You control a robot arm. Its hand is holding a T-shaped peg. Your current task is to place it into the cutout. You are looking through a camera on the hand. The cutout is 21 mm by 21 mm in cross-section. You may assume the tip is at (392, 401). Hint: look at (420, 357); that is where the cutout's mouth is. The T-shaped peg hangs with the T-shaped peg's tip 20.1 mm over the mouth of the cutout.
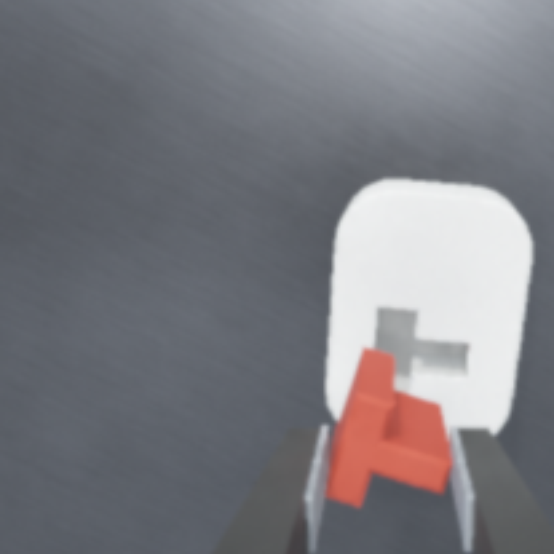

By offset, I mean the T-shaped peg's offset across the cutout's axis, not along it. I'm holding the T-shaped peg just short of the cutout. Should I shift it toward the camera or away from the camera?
I should shift it toward the camera.
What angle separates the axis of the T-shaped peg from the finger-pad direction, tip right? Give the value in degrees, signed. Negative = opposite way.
0.0
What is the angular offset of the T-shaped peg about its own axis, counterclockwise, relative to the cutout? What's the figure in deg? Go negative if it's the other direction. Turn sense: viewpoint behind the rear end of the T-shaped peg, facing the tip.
-13.4
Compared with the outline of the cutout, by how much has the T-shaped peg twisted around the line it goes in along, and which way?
Clockwise, 13.4°.
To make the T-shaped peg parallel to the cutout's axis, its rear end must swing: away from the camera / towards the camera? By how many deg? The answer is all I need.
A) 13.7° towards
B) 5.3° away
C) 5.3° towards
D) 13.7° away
B
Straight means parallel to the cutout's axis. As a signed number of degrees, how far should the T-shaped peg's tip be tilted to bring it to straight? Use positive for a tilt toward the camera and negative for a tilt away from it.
+5.3°
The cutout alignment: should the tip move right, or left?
right
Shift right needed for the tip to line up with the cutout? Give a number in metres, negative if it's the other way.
0.006
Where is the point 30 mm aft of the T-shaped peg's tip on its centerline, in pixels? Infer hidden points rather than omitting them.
(393, 451)
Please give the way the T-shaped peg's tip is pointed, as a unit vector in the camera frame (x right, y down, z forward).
[0.00, -0.24, 0.97]
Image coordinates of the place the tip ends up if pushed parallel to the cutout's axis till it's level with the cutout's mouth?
(394, 368)
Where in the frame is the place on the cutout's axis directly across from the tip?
(421, 389)
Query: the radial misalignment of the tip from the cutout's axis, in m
0.006 m
